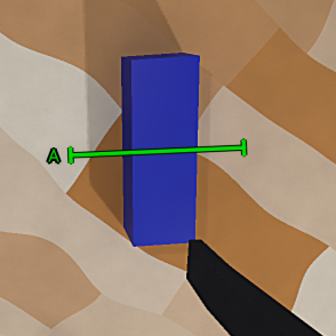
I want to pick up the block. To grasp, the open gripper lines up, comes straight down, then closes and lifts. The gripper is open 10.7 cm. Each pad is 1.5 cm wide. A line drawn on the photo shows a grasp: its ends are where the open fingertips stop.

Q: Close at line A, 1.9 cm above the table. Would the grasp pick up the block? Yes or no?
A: Yes
